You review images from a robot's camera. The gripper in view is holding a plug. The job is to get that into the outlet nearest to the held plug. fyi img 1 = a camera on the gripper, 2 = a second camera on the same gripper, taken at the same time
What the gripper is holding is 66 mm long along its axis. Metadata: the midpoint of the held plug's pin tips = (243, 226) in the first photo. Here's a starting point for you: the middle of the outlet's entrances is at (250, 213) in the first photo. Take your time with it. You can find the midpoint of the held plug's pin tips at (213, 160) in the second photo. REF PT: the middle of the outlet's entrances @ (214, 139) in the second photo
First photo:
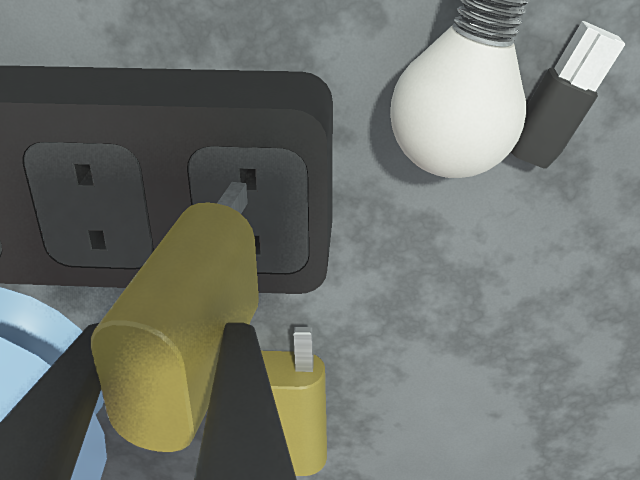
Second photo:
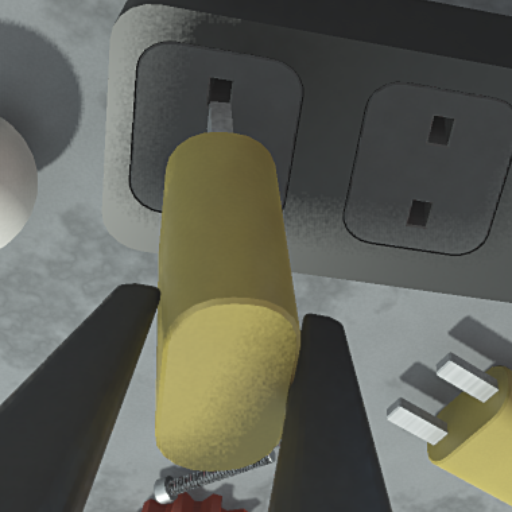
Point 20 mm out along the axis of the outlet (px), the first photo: (239, 252)
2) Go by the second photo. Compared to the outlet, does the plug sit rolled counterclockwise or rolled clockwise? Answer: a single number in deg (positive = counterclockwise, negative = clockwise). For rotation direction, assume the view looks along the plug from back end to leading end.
0
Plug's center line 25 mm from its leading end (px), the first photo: (212, 277)
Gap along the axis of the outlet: 8 mm
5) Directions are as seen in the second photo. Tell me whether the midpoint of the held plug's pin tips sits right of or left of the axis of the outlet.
Right
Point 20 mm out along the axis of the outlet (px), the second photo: (200, 190)
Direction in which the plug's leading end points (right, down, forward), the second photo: [-0.22, -0.56, 0.80]
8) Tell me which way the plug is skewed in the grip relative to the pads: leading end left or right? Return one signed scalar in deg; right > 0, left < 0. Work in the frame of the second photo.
-13
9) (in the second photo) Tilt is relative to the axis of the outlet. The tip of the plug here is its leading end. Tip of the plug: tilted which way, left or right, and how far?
9° to the left
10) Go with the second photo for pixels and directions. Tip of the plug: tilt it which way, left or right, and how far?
9° to the right
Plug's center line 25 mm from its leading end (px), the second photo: (217, 232)
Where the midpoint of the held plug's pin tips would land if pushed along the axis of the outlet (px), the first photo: (247, 212)
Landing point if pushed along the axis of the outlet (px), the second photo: (218, 142)
